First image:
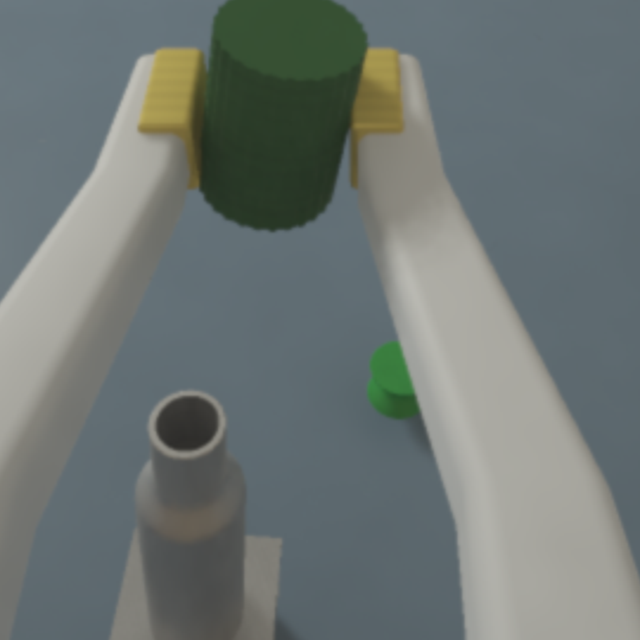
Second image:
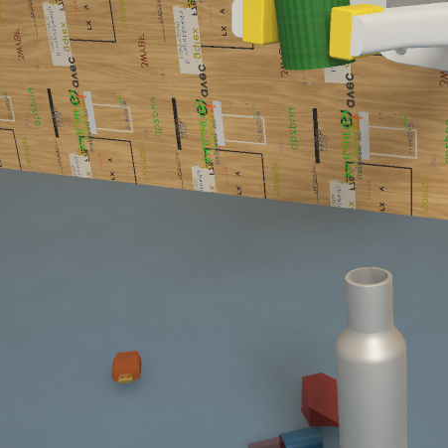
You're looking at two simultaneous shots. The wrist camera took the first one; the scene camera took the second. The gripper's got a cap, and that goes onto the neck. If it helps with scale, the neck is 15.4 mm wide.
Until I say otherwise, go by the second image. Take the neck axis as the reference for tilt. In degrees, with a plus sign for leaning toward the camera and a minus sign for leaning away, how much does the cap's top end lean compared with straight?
-4°

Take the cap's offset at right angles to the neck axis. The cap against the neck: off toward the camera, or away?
away

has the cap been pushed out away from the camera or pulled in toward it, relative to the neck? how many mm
pushed out away from the camera, 6 mm

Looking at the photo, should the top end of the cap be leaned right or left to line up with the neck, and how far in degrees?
Right, 4°

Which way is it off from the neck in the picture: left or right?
Left

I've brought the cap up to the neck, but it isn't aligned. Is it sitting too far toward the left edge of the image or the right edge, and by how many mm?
The left edge, 12 mm

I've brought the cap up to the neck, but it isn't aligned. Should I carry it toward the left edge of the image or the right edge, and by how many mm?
The right edge, 12 mm
